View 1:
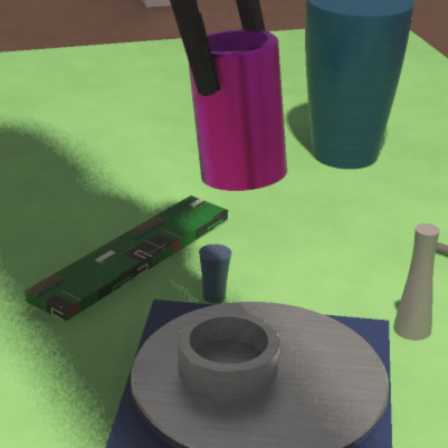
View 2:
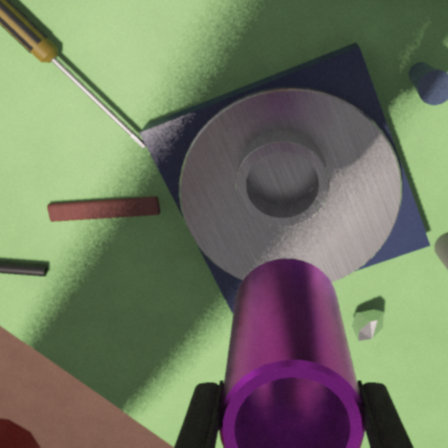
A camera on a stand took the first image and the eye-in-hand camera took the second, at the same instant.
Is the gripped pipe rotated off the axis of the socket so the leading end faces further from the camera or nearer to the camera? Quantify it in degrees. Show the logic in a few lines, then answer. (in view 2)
Leading end at [286, 306]
50 mm back along its center line: [291, 408]
If it were straight, that would be at [289, 430]
The difference has a component of 20.4 px nearer to the camera
At about 2.92 px/mm, that's 20.4 / 2.92 = 7.0 mm
Its tail end leans asin(7.0 / 50) = 8° that way, so its leading end points further from the camera
Final answer: further, 8°
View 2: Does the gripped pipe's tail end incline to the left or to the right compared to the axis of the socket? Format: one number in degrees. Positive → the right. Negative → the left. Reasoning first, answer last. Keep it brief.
Leading end at [286, 306]
50 mm back along its center line: [291, 408]
If it were straight, that would be at [289, 430]
The difference has a component of 2.4 px to the right
At about 3.79 px/mm, that's 2.4 / 3.79 = 0.6 mm
Its tail end leans asin(0.6 / 50) = 1° that way, so its leading end points to the left
Final answer: 1
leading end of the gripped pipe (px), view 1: [244, 173]
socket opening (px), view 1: [228, 339]
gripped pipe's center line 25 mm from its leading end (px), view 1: [239, 117]
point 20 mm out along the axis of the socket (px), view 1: [229, 304]
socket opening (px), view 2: [282, 185]
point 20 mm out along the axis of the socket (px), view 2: [282, 203]
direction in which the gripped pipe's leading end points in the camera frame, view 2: [-0.01, -0.17, 0.98]
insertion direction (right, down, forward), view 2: [0.00, -0.31, 0.95]
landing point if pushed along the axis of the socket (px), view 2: [283, 193]
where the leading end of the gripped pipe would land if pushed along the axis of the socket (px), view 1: [237, 341]
